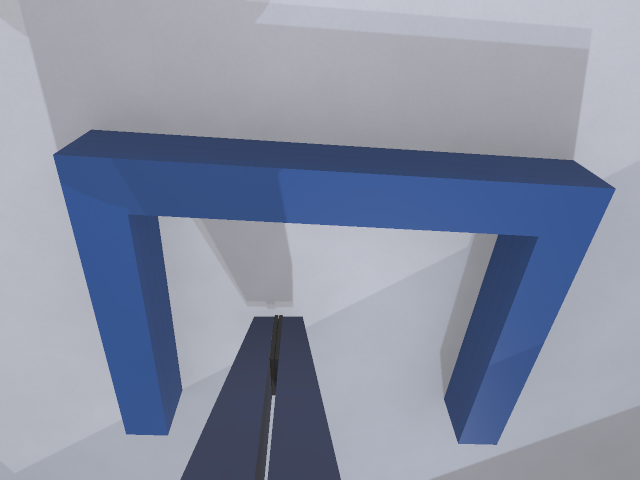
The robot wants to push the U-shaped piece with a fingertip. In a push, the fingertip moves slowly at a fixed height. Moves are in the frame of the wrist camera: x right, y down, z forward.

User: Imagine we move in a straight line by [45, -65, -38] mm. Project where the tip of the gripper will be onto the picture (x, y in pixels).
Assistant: [445, 107]

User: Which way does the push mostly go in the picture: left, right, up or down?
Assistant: up

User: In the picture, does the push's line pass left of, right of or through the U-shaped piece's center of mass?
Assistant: Through it

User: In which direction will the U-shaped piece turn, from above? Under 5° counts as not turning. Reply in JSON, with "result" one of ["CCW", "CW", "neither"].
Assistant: {"result": "neither"}
